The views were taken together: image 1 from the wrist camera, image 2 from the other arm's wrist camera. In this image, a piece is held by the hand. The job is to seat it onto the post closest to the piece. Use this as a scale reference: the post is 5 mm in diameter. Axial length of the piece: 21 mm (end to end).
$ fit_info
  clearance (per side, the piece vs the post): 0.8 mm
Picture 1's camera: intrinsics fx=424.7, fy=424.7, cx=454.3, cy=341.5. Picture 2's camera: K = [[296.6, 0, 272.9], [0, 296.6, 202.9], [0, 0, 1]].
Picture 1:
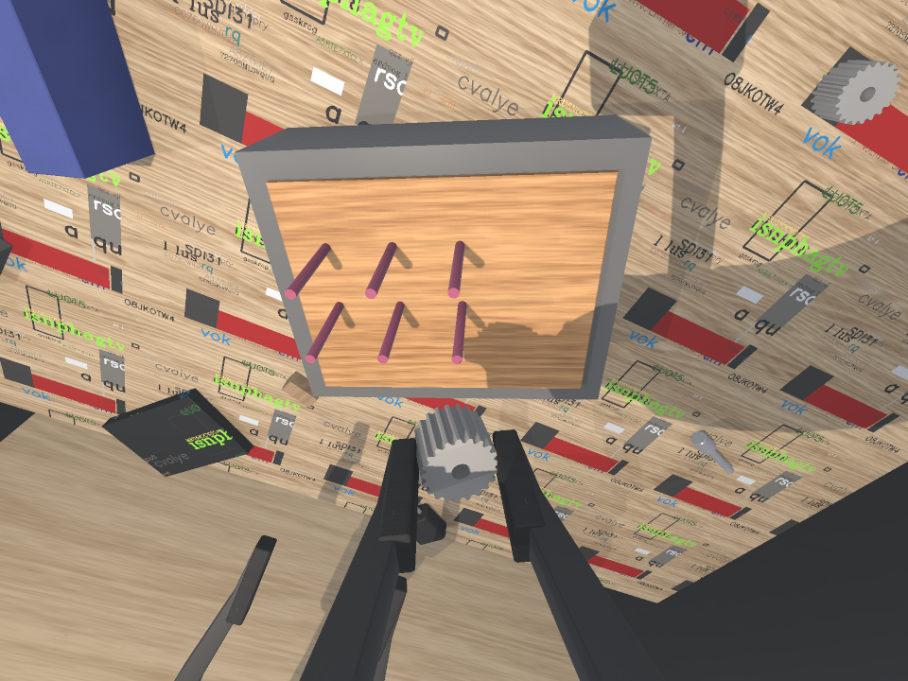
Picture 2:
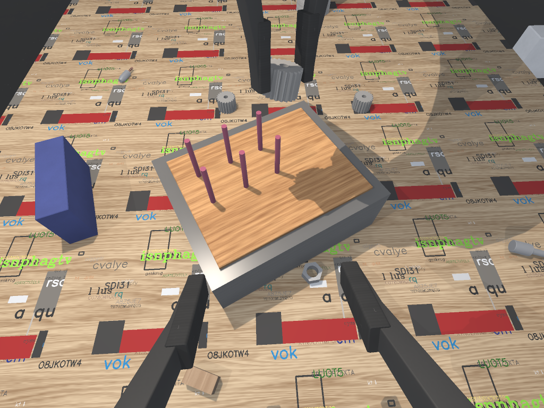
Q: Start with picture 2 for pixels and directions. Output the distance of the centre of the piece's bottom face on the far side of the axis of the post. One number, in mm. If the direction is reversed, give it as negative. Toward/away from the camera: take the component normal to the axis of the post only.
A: -0.6

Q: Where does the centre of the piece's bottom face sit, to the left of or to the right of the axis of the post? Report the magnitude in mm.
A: 0.0 mm

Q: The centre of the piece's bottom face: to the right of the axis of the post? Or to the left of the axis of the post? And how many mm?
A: 0.0 mm

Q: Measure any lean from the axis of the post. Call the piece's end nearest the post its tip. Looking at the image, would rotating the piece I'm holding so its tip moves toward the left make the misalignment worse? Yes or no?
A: Yes

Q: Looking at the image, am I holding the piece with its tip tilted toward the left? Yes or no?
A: Yes

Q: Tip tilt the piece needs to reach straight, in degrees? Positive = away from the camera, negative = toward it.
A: +16.5°

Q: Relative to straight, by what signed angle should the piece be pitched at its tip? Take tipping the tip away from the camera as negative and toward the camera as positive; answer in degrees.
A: -16.5°
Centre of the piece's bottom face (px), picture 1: (449, 434)
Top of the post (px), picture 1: (457, 359)
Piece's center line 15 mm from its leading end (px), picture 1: (457, 460)
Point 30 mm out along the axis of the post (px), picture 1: (452, 404)
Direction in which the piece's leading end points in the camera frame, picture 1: [-0.20, -0.42, 0.88]
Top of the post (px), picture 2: (277, 137)
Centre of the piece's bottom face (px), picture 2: (279, 94)
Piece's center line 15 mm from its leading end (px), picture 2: (282, 73)
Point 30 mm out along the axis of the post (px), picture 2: (278, 109)
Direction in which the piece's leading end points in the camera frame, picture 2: [-0.16, 0.73, 0.67]
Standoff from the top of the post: 45.4 mm
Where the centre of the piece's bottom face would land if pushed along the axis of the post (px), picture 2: (278, 137)
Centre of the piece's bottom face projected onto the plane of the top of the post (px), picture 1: (456, 360)

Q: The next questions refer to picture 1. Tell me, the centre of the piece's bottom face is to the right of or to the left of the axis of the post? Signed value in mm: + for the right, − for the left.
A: -0.2
